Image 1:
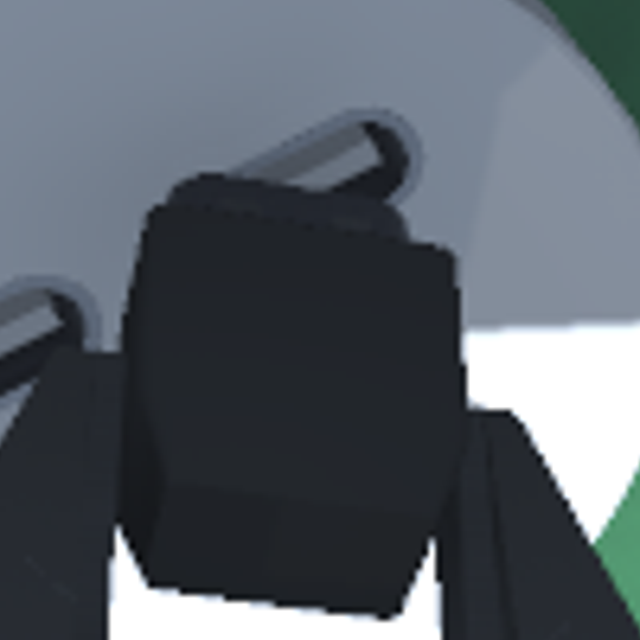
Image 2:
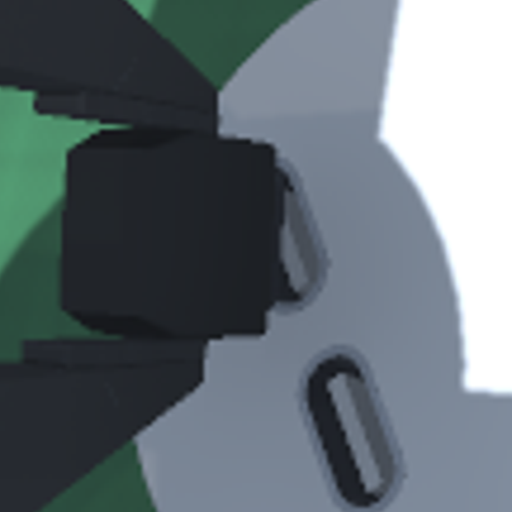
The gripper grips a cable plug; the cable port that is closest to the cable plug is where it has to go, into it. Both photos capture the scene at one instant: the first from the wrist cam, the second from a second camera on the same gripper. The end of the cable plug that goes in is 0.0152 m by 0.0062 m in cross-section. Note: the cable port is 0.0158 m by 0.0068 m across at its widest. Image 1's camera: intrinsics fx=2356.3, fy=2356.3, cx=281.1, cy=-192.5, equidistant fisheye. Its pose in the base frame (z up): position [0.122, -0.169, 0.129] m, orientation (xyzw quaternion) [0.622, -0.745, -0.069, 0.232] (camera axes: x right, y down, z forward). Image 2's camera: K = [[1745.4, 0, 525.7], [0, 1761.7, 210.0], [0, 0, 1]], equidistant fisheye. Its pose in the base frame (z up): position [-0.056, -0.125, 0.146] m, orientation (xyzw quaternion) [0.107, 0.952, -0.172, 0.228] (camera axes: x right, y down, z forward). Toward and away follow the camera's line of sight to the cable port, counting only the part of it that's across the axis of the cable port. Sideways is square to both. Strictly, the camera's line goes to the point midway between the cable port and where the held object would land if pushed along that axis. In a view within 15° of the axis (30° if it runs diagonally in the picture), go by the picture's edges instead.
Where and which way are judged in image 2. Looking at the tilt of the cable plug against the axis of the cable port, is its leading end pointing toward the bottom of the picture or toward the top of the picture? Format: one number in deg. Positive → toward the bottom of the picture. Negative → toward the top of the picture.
-10

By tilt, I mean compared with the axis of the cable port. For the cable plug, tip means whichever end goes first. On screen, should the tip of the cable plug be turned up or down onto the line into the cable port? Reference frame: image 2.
down

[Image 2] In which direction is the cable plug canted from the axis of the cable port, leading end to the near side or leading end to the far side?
Far side

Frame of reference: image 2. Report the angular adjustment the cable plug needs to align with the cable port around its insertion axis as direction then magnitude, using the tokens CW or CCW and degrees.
CCW 34

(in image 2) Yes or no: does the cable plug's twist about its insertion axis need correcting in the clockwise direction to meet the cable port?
No

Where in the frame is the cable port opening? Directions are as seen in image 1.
(293, 201)

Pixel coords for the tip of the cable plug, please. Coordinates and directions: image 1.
(286, 221)

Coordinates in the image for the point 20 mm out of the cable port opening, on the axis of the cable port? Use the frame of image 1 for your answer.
(387, 389)

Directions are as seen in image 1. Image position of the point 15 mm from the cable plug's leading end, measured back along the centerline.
(286, 391)

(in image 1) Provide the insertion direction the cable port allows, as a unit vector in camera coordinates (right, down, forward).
[-0.26, -0.39, 0.88]

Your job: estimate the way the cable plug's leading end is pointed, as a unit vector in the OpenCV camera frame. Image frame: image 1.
[0.00, -0.50, 0.86]

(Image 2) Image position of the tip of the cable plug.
(256, 239)

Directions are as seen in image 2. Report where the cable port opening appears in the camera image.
(279, 234)

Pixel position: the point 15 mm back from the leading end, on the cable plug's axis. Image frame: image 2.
(177, 235)

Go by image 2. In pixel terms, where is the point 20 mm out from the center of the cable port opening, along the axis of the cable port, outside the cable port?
(153, 176)

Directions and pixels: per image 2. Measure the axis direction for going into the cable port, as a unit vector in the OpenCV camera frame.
[0.47, 0.28, 0.84]

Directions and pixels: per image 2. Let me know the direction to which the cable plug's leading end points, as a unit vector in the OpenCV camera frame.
[0.35, 0.04, 0.94]

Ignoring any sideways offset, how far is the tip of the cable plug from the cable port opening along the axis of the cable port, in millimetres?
2.9 mm

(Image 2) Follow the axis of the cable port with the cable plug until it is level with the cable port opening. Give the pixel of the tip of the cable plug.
(273, 247)

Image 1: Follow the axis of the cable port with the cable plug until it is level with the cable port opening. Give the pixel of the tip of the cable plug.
(273, 196)

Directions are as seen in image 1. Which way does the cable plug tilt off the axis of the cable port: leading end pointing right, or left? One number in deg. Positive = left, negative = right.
-16

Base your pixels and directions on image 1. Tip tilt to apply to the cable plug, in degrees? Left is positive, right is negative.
+16°
